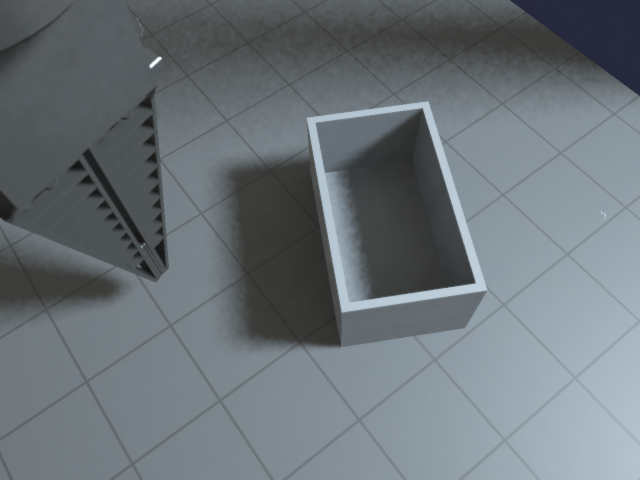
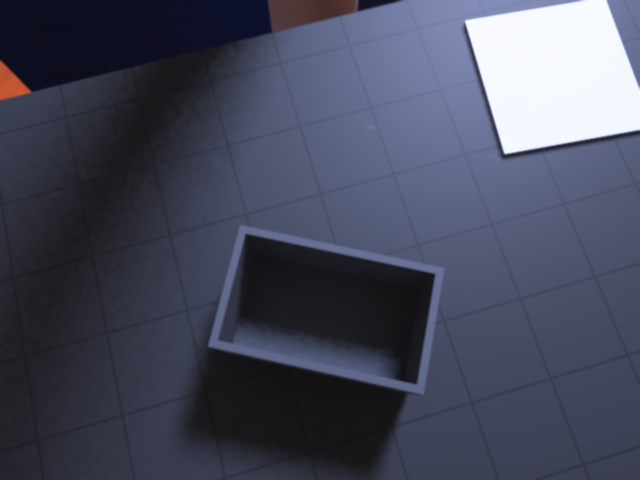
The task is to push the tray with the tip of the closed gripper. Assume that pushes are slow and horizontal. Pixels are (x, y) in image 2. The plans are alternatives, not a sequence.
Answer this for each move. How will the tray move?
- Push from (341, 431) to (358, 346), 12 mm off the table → It slides, and turns counterclockwise by about 20° (seen from above).
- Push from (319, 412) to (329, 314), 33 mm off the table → It slides along with almost no turn.
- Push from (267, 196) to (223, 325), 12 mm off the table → It slides, and turns counterclockwise by about 45° (seen from above).
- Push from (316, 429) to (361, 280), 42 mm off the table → It slides, and turns counterclockwise by about 35° (seen from above).
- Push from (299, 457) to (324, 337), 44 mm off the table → It slides along with almost no turn.
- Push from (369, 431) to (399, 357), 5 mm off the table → It slides, and turns counterclockwise by about 25° (seen from above).
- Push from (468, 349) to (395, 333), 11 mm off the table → It slides along with almost no turn.
